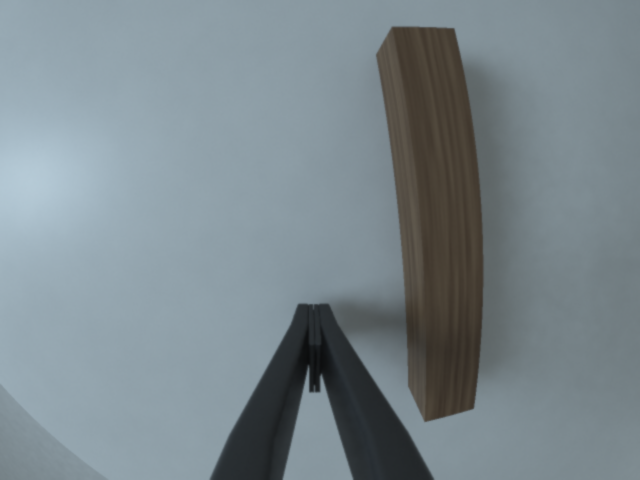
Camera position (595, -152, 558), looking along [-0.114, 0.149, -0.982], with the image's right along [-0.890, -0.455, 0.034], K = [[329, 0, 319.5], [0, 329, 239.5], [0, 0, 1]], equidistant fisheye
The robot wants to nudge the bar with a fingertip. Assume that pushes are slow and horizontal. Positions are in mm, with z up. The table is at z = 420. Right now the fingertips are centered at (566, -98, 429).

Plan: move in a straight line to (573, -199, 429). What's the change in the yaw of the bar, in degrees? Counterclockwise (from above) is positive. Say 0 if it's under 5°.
-11

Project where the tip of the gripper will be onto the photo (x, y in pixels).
(410, 103)

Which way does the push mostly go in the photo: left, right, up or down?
up
